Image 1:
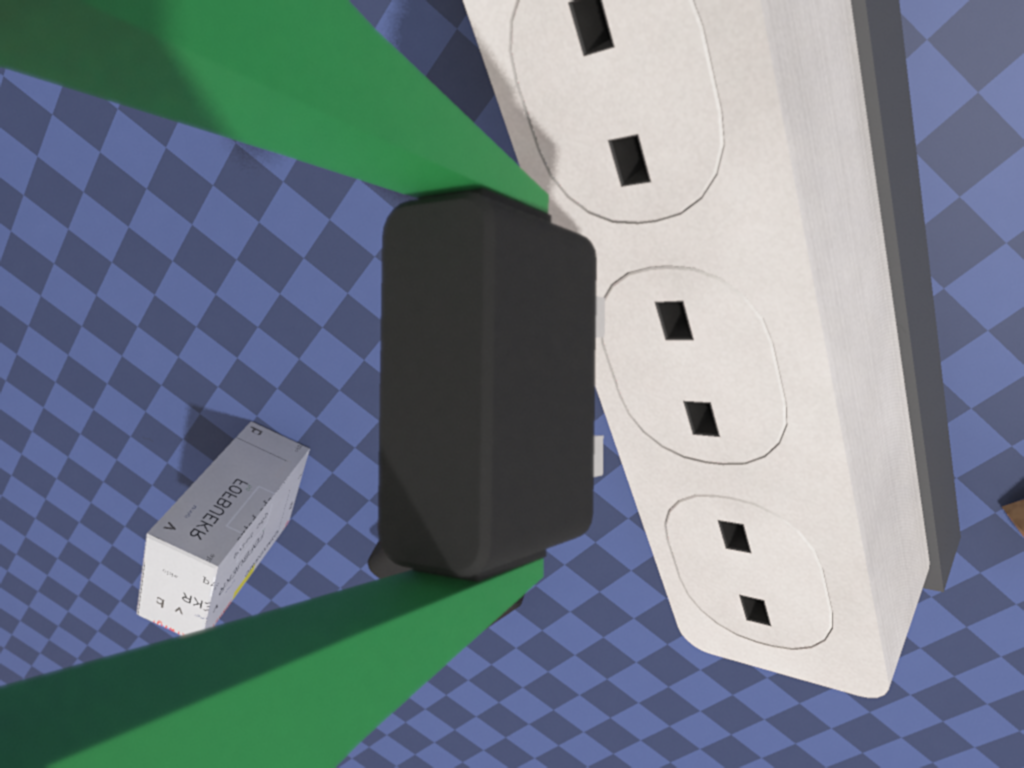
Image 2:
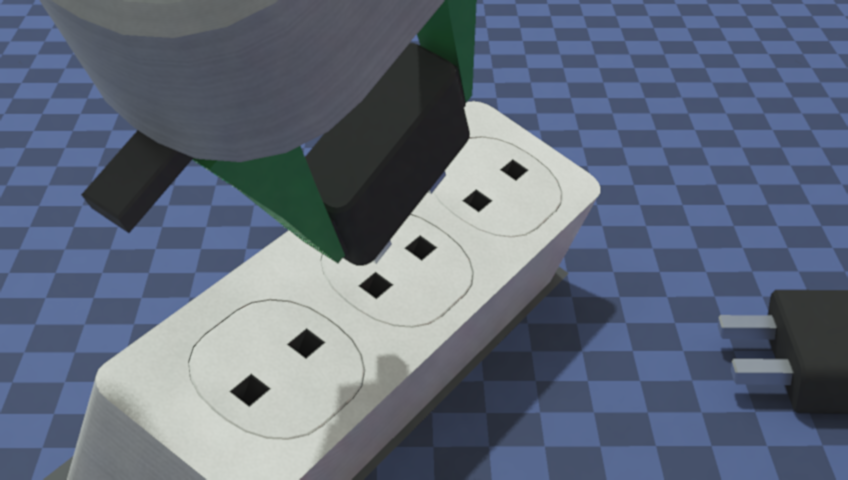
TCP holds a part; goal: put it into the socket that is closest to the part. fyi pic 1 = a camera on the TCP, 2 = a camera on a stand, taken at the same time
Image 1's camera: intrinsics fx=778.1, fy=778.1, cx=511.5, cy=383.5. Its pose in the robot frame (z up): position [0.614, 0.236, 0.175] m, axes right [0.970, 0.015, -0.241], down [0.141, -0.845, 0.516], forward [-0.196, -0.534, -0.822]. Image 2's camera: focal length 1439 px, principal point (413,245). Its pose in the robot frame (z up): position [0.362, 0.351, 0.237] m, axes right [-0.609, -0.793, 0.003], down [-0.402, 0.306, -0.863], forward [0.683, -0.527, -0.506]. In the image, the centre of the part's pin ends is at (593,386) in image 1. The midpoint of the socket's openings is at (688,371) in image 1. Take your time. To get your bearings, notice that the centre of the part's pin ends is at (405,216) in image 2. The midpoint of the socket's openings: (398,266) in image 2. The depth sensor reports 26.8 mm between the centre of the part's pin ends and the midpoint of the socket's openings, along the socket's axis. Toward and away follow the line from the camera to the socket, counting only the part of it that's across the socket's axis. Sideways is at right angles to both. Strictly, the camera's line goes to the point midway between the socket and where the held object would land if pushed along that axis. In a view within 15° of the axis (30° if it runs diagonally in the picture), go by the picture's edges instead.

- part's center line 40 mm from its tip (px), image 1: (448,384)
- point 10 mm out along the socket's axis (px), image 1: (665,400)
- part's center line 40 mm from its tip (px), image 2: (376,132)
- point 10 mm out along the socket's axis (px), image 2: (411,239)
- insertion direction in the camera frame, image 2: [-0.32, 0.70, 0.64]
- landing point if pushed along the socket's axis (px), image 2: (371,292)
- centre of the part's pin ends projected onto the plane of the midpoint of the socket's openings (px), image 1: (666,306)
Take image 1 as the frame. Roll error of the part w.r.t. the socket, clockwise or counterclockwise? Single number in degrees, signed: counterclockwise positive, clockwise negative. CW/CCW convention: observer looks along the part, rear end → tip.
-1
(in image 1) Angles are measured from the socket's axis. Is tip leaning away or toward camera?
away
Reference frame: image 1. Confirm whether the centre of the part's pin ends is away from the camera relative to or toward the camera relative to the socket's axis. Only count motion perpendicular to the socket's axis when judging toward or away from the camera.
toward
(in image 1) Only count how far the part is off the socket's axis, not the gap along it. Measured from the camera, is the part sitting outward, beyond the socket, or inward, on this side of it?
Inward
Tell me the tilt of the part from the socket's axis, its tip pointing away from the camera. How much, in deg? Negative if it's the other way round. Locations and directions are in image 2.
30
